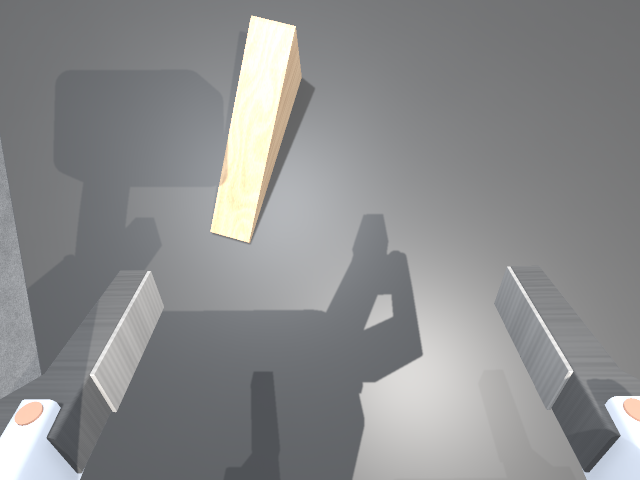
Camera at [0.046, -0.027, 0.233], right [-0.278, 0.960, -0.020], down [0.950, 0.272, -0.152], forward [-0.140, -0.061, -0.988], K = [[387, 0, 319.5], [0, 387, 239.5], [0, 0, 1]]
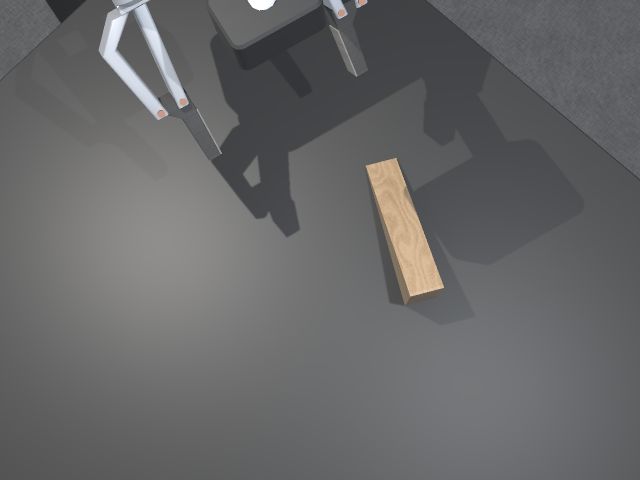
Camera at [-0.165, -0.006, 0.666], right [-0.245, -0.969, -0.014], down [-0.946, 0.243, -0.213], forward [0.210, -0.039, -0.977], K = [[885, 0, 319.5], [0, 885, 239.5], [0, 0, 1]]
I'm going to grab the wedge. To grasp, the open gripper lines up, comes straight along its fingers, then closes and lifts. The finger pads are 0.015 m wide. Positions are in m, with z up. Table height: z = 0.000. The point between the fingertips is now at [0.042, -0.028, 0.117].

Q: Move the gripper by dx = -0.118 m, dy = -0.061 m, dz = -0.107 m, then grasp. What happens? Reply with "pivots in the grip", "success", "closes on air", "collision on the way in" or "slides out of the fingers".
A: success

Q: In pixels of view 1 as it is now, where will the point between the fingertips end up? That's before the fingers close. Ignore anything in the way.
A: [285, 81]

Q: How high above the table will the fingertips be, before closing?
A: 0.010 m
